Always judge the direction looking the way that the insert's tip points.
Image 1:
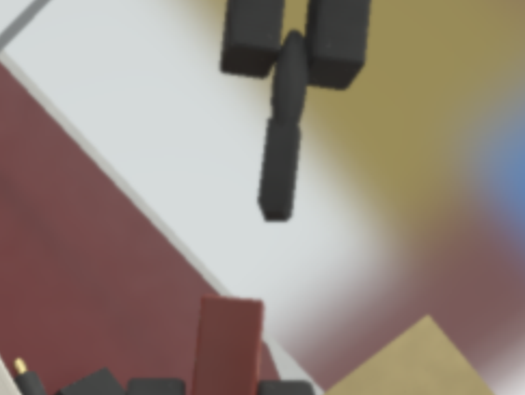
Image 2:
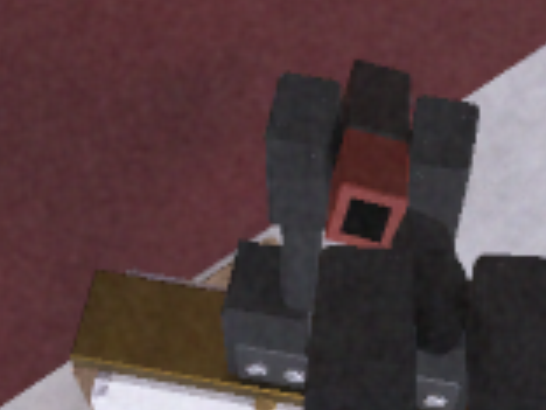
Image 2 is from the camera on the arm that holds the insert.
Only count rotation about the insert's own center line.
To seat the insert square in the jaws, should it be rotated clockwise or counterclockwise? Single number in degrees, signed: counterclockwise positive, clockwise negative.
+23

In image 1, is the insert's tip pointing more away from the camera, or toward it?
Toward

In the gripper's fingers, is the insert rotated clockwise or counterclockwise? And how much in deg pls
Clockwise, 23 degrees
